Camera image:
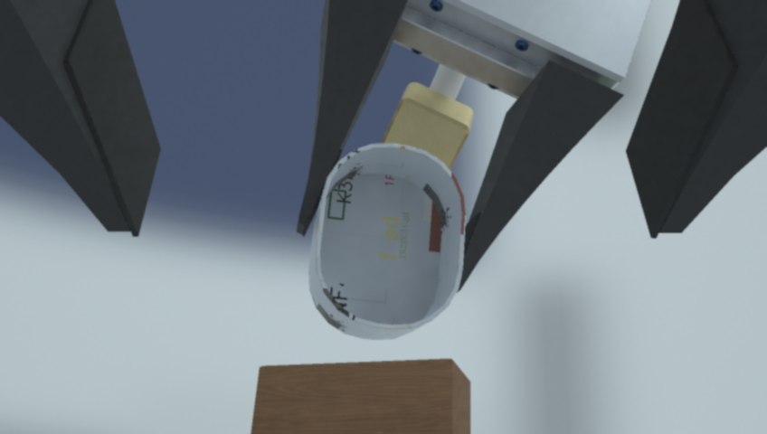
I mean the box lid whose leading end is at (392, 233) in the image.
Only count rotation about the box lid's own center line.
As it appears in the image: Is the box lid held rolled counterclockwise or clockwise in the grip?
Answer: counterclockwise
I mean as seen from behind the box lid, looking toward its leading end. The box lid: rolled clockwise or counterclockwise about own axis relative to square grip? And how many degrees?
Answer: 18 deg clockwise
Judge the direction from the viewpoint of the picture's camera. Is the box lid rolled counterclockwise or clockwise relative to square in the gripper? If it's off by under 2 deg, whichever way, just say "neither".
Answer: counterclockwise
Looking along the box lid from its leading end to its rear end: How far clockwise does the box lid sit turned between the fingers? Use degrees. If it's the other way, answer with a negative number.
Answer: -18
